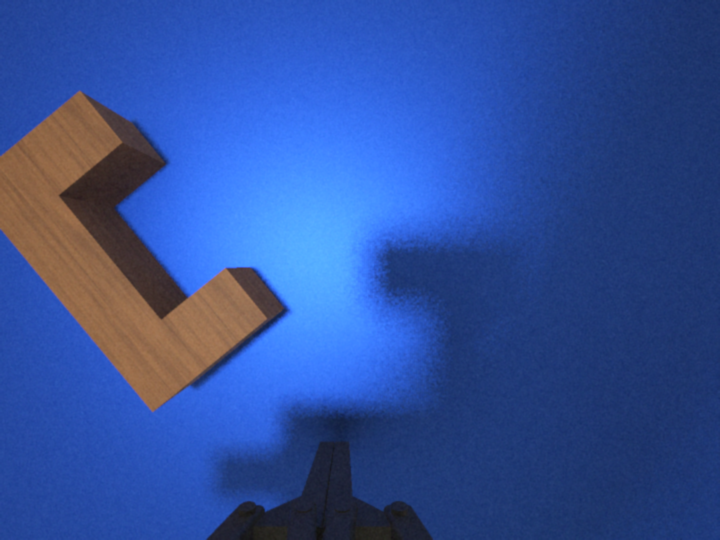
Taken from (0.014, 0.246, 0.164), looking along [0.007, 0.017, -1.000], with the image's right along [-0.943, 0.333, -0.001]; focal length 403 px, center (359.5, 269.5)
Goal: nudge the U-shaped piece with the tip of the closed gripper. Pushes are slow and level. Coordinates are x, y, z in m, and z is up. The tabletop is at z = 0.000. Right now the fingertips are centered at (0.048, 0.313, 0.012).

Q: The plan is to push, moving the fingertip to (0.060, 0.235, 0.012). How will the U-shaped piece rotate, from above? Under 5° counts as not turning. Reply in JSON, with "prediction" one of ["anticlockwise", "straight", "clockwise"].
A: {"prediction": "anticlockwise"}
